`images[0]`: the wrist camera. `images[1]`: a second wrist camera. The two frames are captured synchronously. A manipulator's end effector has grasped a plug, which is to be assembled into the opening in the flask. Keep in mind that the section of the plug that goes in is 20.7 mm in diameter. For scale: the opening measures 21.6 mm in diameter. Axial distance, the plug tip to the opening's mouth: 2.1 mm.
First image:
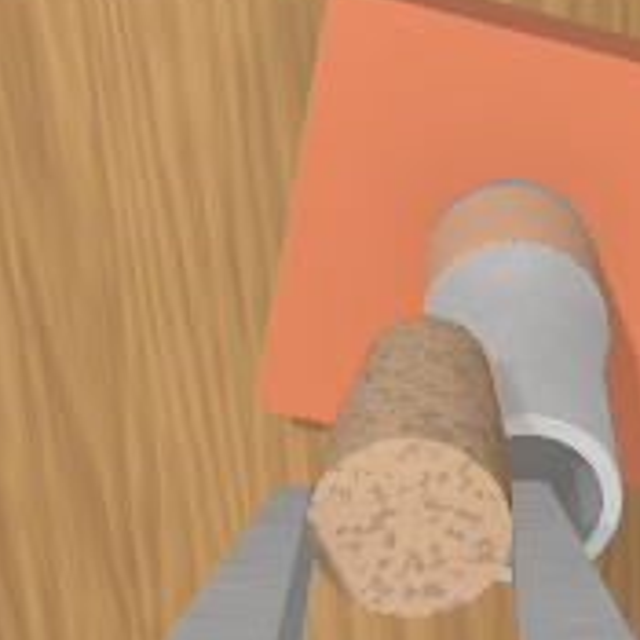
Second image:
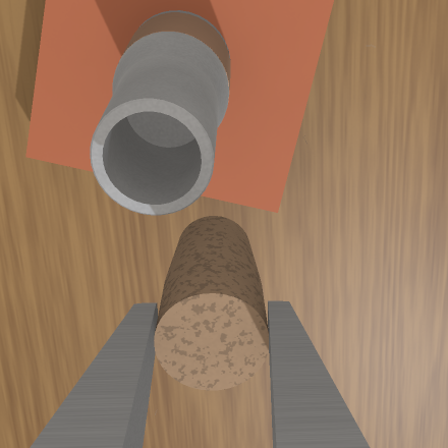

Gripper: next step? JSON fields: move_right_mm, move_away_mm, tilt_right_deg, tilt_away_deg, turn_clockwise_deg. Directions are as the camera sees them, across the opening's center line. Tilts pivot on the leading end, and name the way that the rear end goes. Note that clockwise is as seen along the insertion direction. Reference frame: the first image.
{"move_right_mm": 13.1, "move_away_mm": 20.9, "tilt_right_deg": 1, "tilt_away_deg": 1, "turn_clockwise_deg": 0}
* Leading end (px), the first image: [426, 374]
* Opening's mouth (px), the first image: [525, 503]
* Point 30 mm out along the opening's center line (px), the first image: [533, 625]
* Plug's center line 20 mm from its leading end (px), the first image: [419, 441]
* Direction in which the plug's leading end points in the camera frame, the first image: [-0.07, -0.46, 0.89]
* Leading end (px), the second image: [214, 248]
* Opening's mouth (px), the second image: [152, 159]
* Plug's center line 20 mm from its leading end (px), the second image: [213, 289]
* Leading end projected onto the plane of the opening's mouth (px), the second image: [214, 244]
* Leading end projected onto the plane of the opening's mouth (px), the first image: [427, 367]

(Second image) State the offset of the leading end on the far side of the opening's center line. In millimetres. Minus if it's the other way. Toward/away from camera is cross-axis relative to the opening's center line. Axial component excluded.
+18.0

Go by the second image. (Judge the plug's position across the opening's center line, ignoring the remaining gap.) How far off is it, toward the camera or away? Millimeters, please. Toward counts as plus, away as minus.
-18.0 mm
